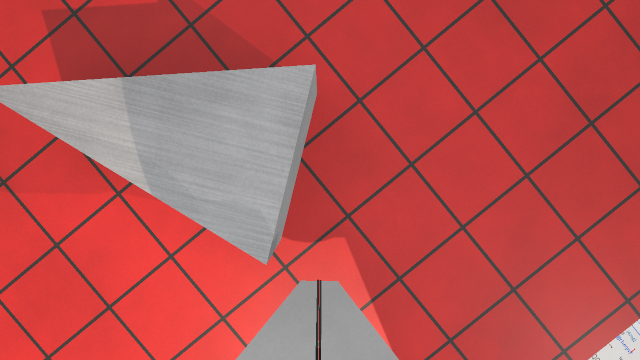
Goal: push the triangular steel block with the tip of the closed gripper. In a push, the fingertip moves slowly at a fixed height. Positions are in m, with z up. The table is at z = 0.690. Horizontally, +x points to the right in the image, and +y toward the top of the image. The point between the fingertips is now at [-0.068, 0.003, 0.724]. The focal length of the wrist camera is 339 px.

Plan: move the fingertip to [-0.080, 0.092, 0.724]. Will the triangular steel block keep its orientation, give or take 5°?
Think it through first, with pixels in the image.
The push goes from [319, 295] to [284, 43].
In the image, it goes mostly up.
The center of mass is at [207, 144]. Projected to the push's height, it's at [194, 141].
The push's line passes right of the center of mass.
Pushing up, right of the center of mass, turns it counterclockwise.
Answer: No.
